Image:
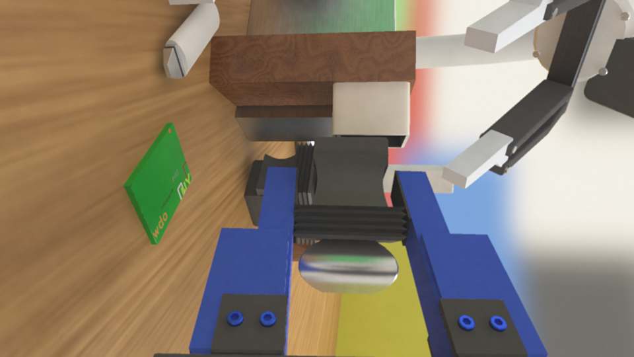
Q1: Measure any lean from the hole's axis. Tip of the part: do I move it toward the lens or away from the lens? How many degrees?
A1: Toward the lens, 4°
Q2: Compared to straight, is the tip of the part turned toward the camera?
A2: No
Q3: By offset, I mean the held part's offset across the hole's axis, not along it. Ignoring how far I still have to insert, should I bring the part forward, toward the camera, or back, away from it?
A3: I should bring it back.
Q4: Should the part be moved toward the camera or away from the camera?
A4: away from the camera
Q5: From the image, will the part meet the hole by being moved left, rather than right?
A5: No
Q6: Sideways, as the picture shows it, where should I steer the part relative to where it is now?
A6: Further right
